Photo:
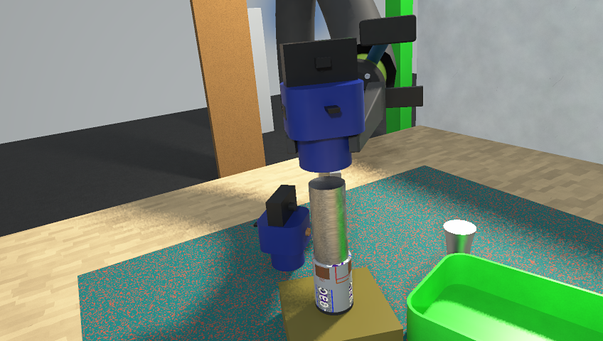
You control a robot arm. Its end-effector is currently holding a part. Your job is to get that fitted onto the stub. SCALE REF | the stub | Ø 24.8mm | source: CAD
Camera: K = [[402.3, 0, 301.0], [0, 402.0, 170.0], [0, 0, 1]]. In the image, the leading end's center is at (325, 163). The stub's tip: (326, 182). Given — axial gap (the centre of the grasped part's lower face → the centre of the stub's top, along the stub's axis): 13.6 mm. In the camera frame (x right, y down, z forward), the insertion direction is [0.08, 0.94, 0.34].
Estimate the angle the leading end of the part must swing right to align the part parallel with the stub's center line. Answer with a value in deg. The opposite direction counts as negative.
0
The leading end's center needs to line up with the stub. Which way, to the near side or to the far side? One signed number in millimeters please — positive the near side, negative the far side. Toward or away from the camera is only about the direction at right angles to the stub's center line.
0
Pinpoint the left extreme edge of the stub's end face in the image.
(308, 183)
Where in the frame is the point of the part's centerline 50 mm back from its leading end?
(320, 86)
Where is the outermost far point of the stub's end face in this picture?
(326, 176)
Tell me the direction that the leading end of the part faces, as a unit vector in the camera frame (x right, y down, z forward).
[0.08, 0.94, 0.34]
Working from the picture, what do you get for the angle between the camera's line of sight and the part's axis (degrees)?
71°
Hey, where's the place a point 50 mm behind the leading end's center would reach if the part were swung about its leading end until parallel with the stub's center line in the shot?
(320, 86)
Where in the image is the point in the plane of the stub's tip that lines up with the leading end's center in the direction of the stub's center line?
(326, 182)
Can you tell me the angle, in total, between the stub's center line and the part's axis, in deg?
0°
